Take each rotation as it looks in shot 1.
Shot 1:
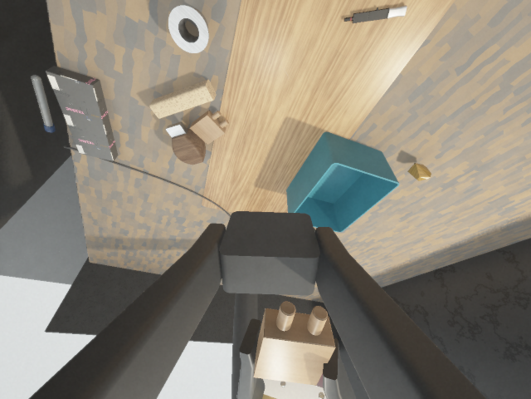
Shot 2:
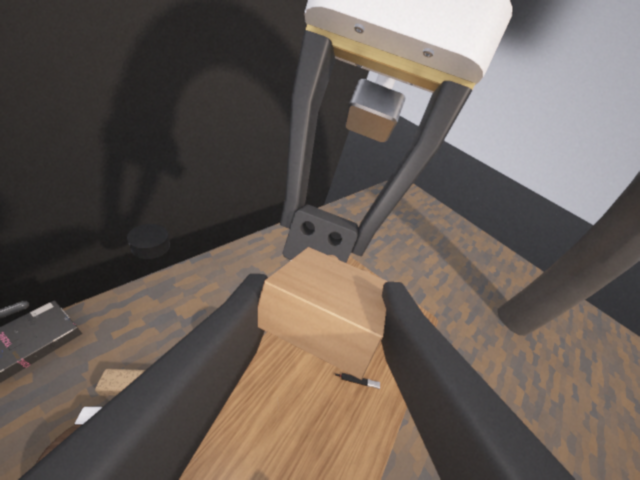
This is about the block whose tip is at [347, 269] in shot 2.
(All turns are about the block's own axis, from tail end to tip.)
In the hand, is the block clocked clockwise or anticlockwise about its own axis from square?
Anticlockwise
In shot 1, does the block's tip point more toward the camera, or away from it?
Toward
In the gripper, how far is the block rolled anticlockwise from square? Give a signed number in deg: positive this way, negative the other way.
16
